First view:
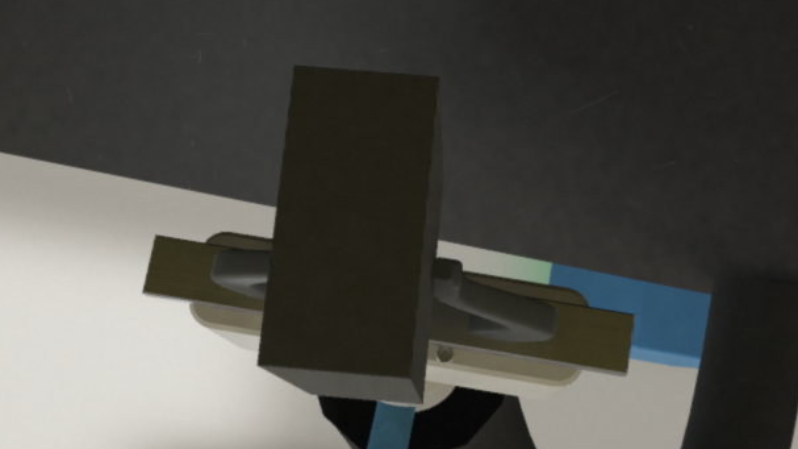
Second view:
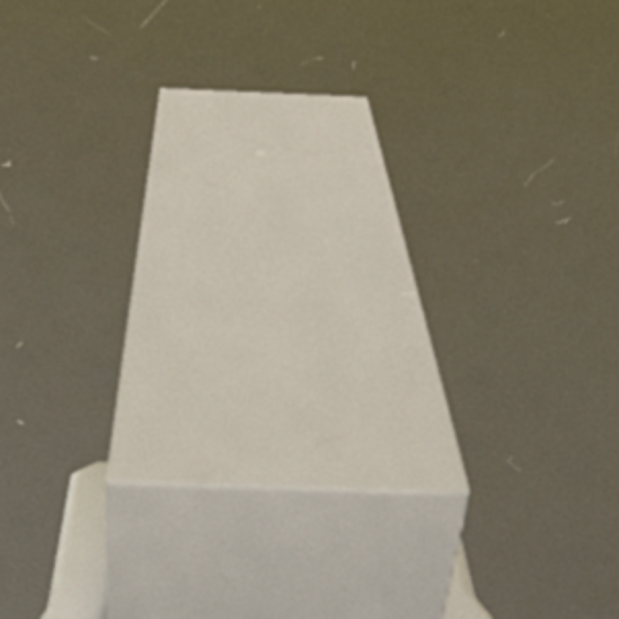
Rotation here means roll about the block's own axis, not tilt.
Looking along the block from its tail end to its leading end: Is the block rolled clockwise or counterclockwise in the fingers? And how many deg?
5° clockwise

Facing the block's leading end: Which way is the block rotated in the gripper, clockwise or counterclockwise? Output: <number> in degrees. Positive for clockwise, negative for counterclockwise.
-5
